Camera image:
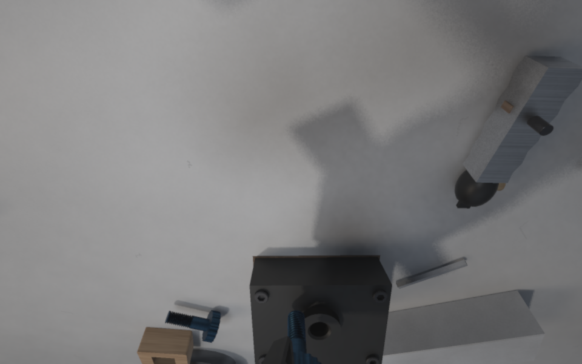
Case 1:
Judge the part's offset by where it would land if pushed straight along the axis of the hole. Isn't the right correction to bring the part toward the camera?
No
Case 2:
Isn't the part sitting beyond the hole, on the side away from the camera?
No
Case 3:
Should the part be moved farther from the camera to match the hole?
Yes
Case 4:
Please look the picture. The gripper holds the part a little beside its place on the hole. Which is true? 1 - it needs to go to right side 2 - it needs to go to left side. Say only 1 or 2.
1
